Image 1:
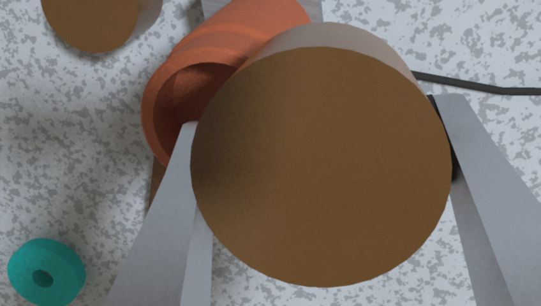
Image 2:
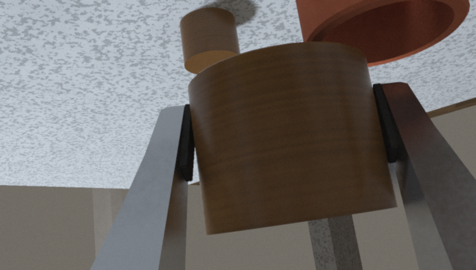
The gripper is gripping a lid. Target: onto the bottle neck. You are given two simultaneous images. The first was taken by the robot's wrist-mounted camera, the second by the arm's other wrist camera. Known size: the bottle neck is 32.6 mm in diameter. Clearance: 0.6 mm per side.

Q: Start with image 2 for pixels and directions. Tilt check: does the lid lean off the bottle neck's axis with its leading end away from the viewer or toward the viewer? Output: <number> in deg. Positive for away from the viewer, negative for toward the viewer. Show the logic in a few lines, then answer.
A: If it were straight, the lid would be seen about 68° from end-on
It's seen about 72° from end-on
Its back end leans 72 - 68 = 4° away from the viewer, so its leading end points toward the viewer
So: -4

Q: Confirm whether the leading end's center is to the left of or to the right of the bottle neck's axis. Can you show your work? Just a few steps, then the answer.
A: Leading end at (275, 78), bottle neck at (384, 36)
Gap along the axis ≈ 4.5 mm
Pushed straight on, it lands at (272, 58)
Its miss has a component of 114.1 px to the left
Scale that way ≈ 4.93 px/mm
Offset = 114.1 / 4.93 = 23.1 mm
So: left

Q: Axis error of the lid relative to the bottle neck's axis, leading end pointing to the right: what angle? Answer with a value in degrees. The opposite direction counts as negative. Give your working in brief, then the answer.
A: Leading end at (275, 78)
20 mm back along its center line: (291, 172)
If it were straight, that would be at (291, 171)
The difference has a component of 0.9 px to the left
At about 5.01 px/mm, that's 0.9 / 5.01 = 0.2 mm
Its back end leans asin(0.2 / 20) = 1° that way, so its leading end points to the right
So: 1
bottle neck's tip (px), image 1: (214, 124)
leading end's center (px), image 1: (323, 118)
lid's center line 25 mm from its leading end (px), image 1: (317, 165)
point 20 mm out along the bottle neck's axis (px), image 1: (189, 165)
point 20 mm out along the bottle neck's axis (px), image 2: (406, 129)
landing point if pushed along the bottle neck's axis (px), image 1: (323, 110)

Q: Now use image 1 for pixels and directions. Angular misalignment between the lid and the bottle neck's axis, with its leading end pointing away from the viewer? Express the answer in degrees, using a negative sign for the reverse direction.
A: 4

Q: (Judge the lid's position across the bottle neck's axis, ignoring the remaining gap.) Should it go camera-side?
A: No.

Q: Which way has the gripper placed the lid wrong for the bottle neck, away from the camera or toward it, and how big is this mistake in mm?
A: Toward the camera, 11.0 mm.
